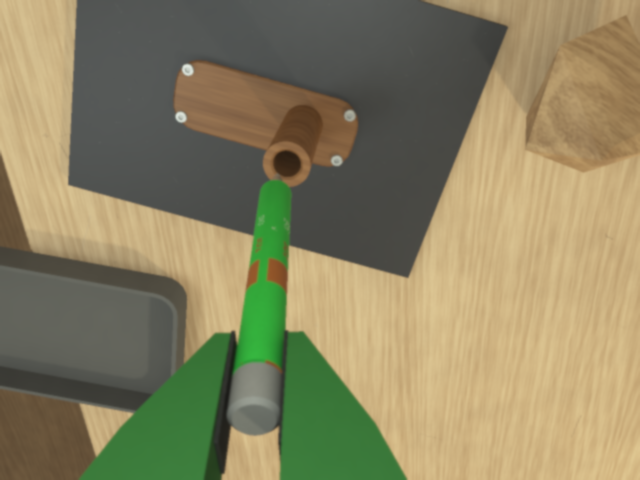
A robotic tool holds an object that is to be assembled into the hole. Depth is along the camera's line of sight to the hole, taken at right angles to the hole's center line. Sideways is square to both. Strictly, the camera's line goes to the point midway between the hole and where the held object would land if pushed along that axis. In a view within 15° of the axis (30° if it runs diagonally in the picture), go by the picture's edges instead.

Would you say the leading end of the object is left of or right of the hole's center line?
left
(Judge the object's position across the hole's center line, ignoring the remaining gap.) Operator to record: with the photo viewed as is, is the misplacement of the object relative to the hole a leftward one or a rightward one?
Leftward
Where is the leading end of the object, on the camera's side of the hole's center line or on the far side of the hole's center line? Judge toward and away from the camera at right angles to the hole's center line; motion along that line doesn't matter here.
camera's side
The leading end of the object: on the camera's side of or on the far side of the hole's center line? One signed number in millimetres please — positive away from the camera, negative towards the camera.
-2.8
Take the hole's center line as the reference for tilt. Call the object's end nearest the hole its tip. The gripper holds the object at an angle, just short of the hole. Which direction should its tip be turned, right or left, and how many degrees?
Right, 7.3 degrees
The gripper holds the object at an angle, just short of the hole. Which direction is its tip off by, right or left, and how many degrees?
Left, 7.3 degrees
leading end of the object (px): x=277, y=174
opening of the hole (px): x=286, y=164
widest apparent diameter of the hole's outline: 29 px
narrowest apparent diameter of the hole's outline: 26 px
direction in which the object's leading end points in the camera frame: [-0.02, -0.51, 0.86]
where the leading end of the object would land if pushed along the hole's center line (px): x=285, y=156
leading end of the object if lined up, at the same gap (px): x=278, y=183
